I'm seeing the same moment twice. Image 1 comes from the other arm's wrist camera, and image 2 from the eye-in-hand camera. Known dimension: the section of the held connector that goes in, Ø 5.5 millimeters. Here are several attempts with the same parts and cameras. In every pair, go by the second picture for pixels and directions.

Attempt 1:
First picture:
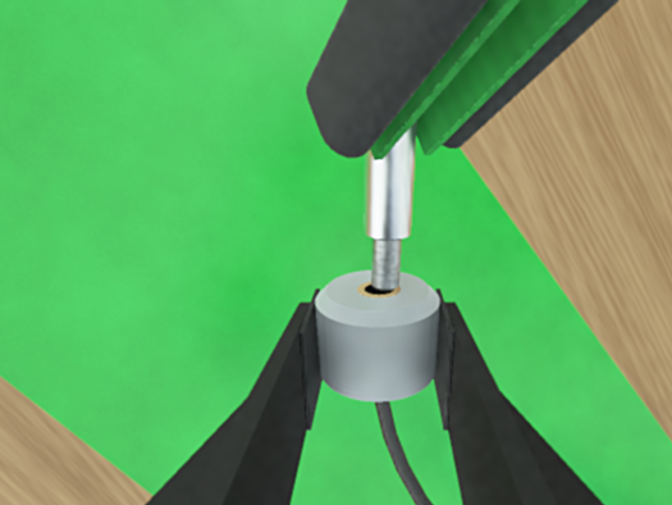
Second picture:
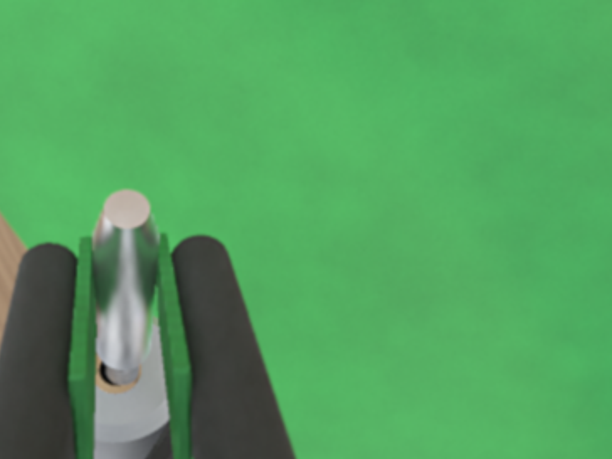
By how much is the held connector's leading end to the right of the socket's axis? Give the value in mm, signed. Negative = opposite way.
1.1
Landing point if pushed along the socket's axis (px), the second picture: [122, 372]
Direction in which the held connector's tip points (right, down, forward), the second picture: [-0.06, 0.59, 0.81]

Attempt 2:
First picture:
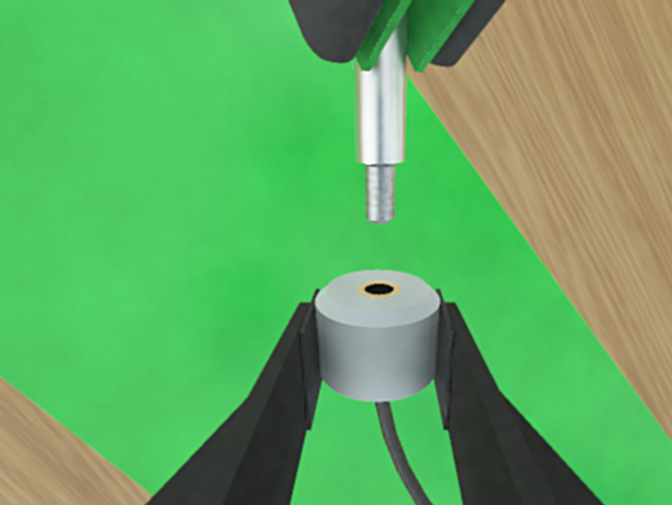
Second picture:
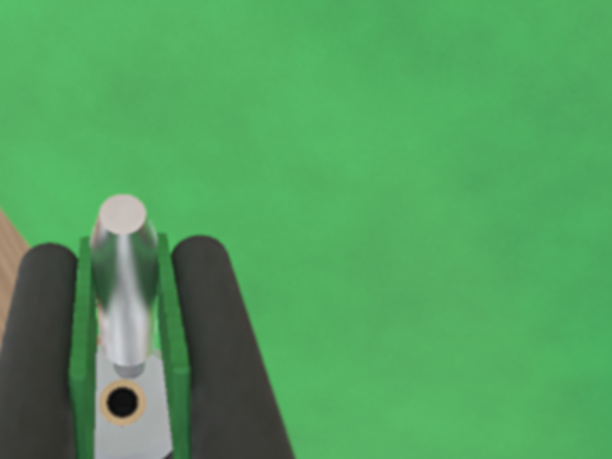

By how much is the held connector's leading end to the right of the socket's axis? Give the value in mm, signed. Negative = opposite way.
1.6

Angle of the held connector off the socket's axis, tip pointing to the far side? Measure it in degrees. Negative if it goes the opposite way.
0
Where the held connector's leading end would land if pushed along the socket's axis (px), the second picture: [130, 391]
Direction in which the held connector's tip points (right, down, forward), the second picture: [-0.03, 0.56, 0.83]
